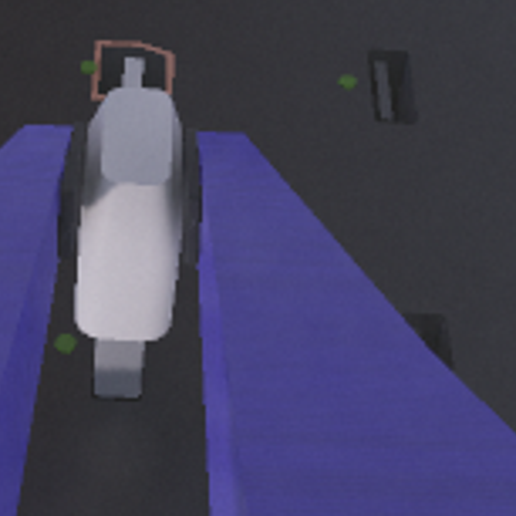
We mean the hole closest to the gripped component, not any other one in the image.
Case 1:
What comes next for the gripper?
It's lined up and straight, so push it straight in.
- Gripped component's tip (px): (118,346)
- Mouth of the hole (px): (119,347)
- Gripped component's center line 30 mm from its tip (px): (137,135)
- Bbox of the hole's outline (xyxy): [90, 296, 146, 401]
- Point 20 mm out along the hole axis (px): (127,212)
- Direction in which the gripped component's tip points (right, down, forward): [-0.07, 0.73, 0.68]
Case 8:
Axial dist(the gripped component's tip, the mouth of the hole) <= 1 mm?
Yes
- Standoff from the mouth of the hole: 0.2 mm
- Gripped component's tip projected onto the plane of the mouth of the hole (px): (118,348)
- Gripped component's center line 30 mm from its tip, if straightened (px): (130,133)
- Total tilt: 1 degree
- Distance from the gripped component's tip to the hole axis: 0.1 mm
